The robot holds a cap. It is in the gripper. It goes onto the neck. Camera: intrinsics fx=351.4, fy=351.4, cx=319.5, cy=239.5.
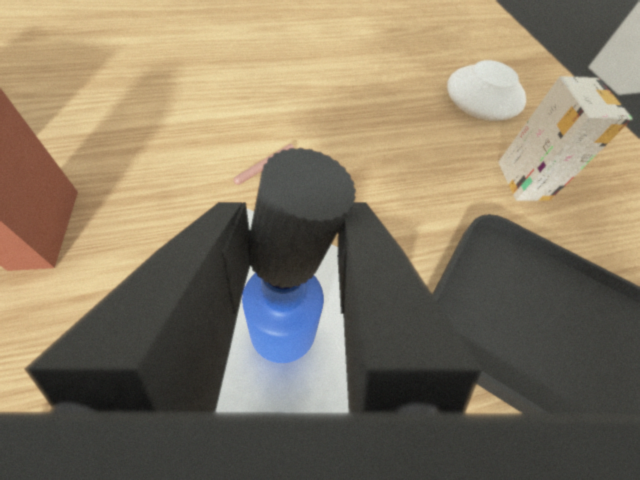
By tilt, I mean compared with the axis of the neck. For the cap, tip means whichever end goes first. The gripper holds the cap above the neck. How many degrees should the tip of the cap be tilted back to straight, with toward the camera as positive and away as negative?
-2°
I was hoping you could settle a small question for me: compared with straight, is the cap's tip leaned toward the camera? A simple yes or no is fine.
Yes
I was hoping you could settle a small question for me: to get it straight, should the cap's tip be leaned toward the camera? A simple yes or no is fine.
No
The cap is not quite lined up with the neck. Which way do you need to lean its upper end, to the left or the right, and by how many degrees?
To the left, 10°
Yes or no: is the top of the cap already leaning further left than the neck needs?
no
